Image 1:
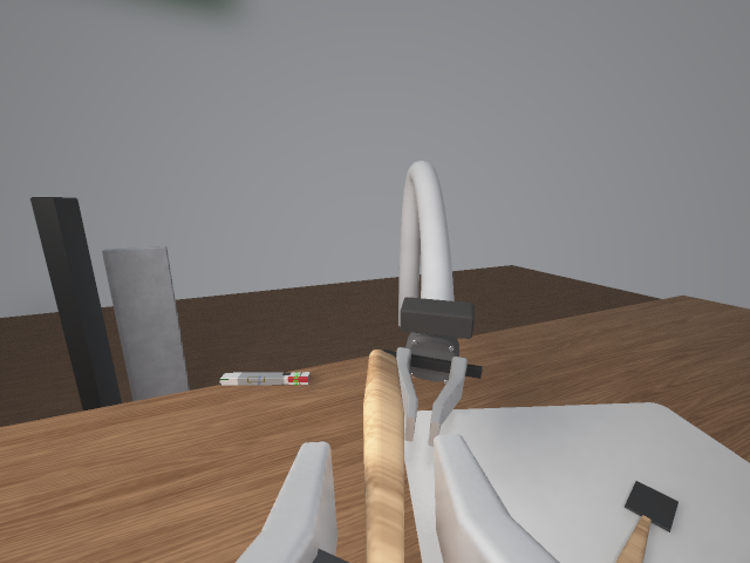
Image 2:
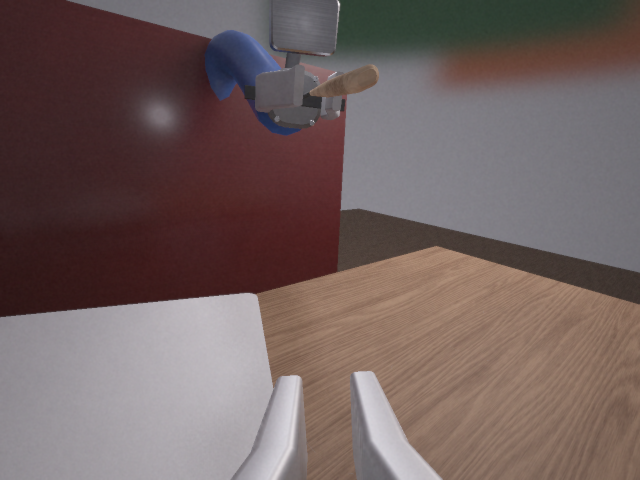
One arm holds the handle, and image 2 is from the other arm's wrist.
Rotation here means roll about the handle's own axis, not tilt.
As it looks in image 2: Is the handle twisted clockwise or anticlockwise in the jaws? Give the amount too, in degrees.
29° anticlockwise

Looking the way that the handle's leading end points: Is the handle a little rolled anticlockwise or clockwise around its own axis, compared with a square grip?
Clockwise
